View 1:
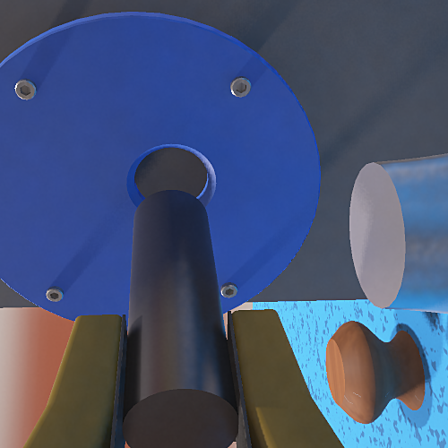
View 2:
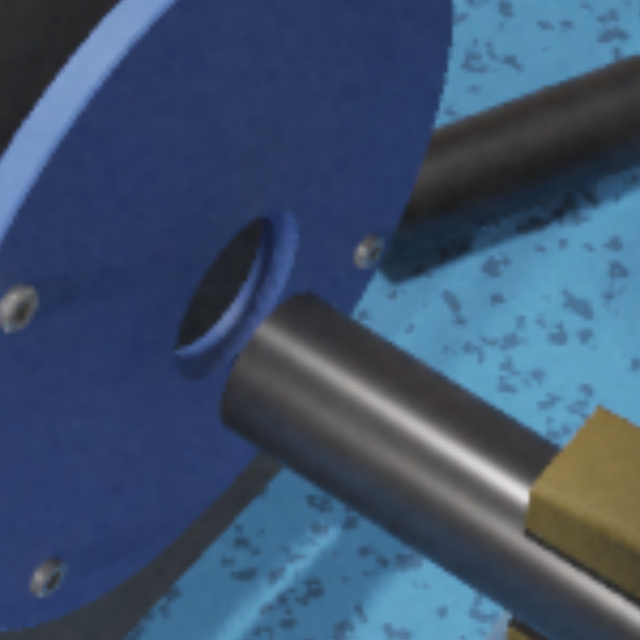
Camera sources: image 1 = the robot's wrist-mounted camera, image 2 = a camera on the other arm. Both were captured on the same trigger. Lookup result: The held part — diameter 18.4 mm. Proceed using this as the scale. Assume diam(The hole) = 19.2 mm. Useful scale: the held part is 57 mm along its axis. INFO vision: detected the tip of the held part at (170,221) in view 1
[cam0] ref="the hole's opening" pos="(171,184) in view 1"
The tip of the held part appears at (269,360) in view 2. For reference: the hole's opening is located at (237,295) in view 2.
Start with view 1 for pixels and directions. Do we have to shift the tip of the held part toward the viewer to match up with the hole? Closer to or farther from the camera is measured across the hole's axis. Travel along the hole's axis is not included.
Yes
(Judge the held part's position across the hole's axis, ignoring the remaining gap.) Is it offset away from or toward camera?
Away
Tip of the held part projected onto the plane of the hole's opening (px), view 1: (170,201)
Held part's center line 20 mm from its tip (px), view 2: (411,450)
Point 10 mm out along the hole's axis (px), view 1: (172,205)
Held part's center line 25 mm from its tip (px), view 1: (174,290)
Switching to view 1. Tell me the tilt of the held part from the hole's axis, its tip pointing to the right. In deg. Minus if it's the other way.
-1
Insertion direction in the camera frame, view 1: [-0.03, -0.48, 0.88]
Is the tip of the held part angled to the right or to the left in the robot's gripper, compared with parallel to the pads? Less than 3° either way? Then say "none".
none
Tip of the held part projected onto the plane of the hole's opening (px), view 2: (208,322)
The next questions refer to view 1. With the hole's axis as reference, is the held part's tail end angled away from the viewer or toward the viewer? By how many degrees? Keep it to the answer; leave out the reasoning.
0°
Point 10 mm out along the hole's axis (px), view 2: (306,337)
